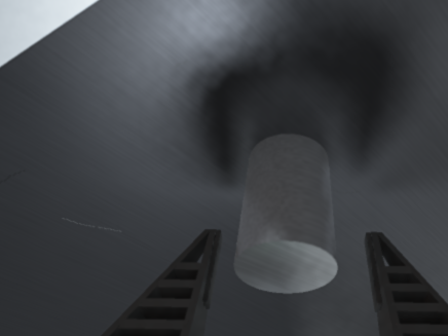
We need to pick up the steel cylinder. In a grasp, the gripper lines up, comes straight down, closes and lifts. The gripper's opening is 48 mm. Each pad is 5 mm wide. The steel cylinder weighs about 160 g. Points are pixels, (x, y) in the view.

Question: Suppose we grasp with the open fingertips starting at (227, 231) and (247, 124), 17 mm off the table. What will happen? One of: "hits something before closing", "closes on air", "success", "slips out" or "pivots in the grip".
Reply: slips out
